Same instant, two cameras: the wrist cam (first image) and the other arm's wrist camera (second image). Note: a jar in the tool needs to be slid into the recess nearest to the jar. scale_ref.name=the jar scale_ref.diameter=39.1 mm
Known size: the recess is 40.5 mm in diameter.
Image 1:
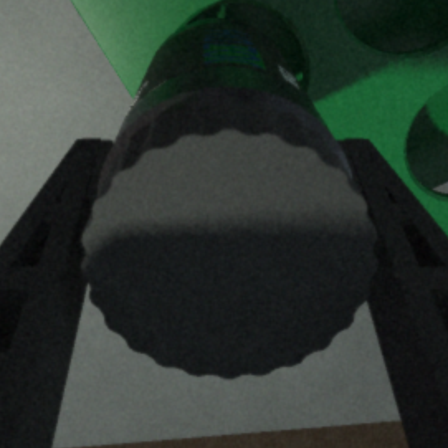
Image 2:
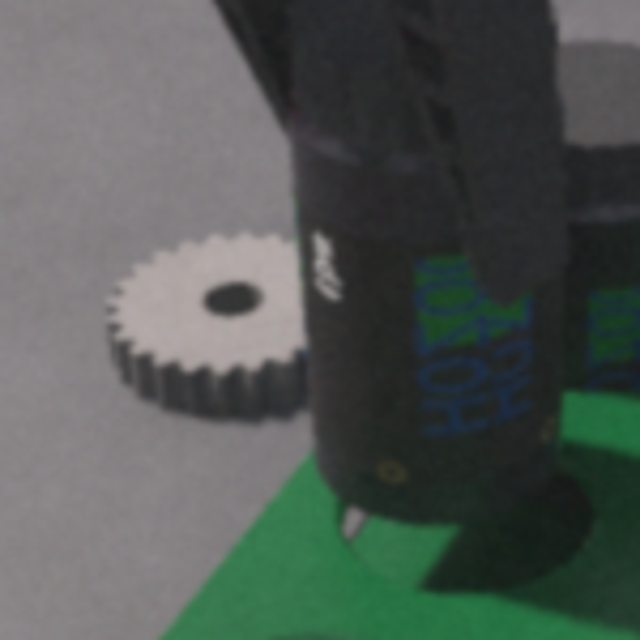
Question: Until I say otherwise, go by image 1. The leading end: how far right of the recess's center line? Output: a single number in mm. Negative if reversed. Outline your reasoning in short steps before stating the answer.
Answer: Leading end at [217, 88], recess at [236, 74]
Gap along the axis ≈ 7.7 mm
Pushed straight in, it lands at [217, 80]
Its miss has a component of 19.7 px left
Scale that way ≈ 3.46 px/mm
Offset = 19.7 / 3.46 = 5.7 mm
Answer: -5.7
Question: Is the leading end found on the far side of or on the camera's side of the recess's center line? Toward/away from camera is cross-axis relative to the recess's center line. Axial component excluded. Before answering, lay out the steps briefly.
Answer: Image 1: leading end at [217, 88], recess at [236, 74]
Image 2: leading end at [439, 453], recess at [470, 502]
Let g be the gap along the axis, d the offset away from image 1's camera, and s the offset to the right in image 1
s ≈ -5.7 mm
In image 1 it looks 2.5 mm out along the axis: 0.26 g + 0.96 d + 0.07 s = 2.5
In image 2 it looks 8.1 mm out along the axis: 0.76 g - 0.46 d - 0.47 s = 8.1
Solving: g = 7.7 mm, d = 0.9 mm
Answer: Far side
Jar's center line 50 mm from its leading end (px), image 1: [222, 166]
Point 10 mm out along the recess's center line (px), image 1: [238, 84]
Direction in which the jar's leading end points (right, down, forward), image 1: [0.00, -0.35, 0.93]
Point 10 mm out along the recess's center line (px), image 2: [469, 455]
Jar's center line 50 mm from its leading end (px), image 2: [430, 191]
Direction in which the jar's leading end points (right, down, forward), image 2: [-0.08, 0.84, 0.54]
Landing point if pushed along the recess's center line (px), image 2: [441, 490]
